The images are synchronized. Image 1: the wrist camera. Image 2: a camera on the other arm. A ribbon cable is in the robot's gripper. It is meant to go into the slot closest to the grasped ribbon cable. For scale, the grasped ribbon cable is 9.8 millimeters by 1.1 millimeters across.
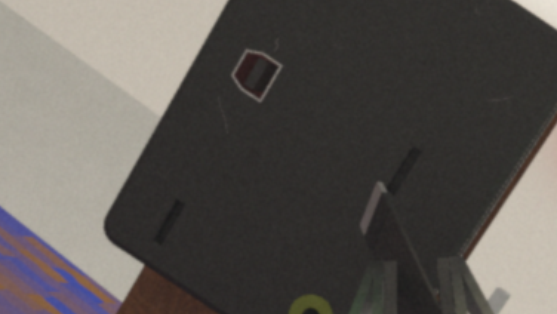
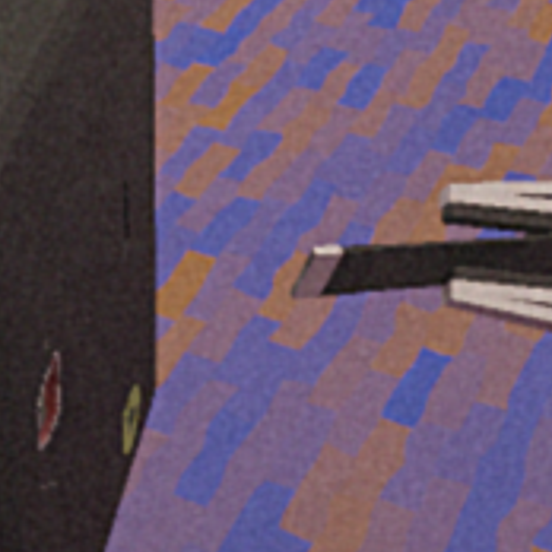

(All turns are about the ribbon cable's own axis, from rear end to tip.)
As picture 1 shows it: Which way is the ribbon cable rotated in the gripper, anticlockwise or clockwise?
Clockwise

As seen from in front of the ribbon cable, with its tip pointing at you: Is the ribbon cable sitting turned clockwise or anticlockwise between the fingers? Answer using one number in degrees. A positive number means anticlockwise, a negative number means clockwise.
25
